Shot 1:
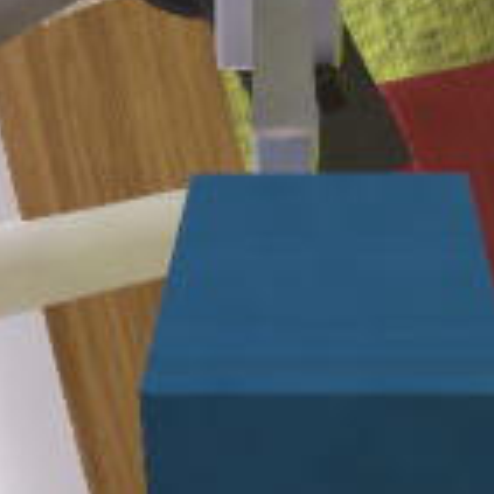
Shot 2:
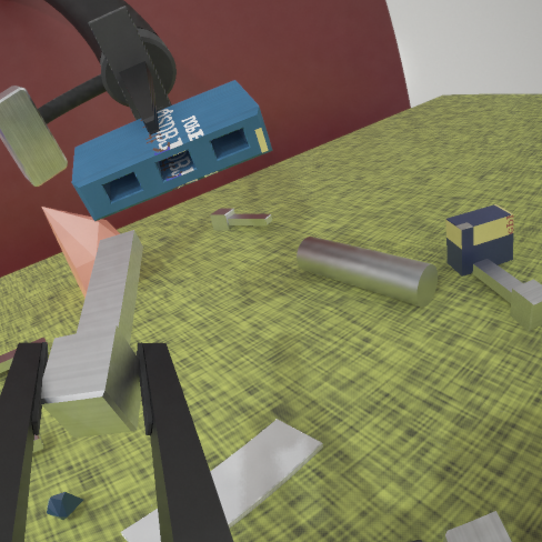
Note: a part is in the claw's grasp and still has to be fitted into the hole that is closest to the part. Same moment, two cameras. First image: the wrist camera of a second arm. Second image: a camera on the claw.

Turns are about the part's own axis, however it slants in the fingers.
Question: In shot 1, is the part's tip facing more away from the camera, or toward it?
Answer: toward
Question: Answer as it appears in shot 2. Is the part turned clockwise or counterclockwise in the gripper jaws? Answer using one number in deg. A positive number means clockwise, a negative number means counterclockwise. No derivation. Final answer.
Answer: -27
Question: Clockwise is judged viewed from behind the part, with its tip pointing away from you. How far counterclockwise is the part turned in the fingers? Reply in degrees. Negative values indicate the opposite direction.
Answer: +27
